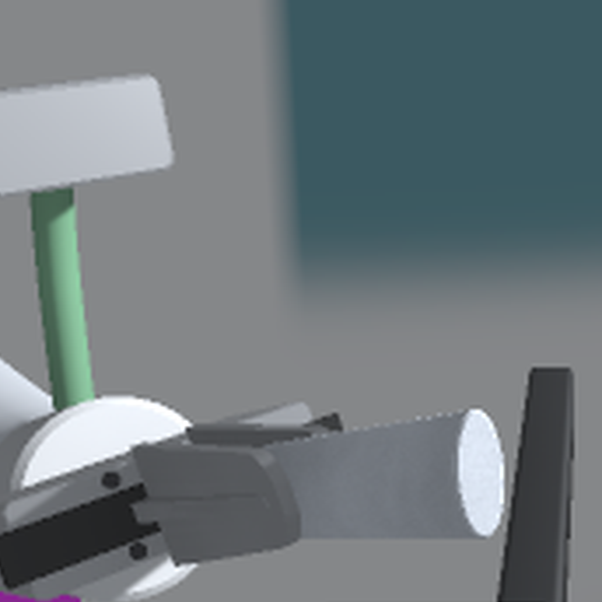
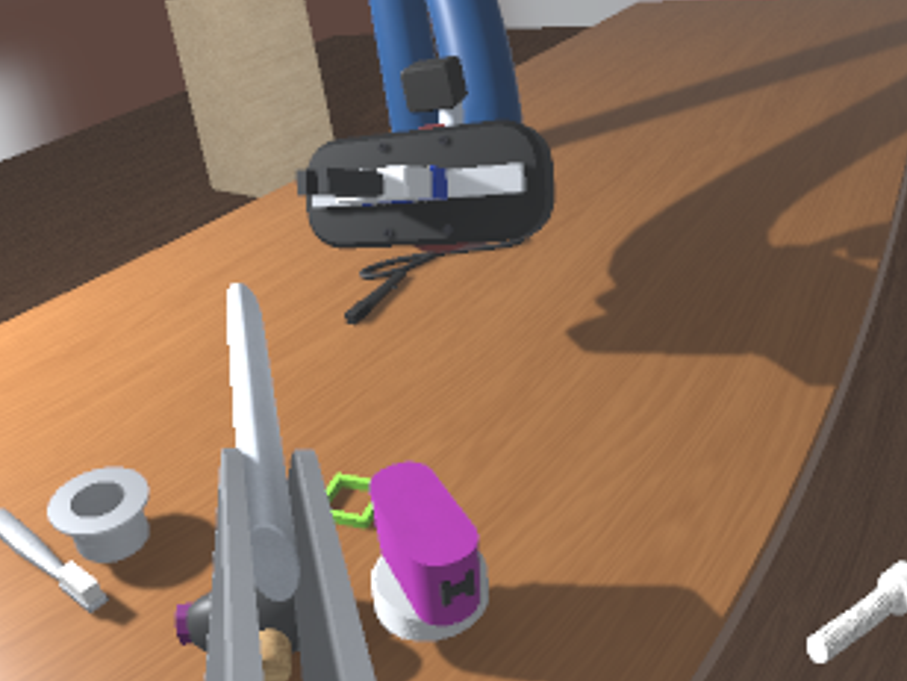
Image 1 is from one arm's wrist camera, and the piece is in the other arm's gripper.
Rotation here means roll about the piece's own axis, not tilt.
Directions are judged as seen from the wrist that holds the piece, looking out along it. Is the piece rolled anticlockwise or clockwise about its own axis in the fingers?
Anticlockwise

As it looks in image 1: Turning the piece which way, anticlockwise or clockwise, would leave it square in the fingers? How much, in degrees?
Anticlockwise, 17 degrees

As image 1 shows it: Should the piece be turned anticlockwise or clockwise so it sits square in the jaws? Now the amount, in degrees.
Anticlockwise, 17 degrees
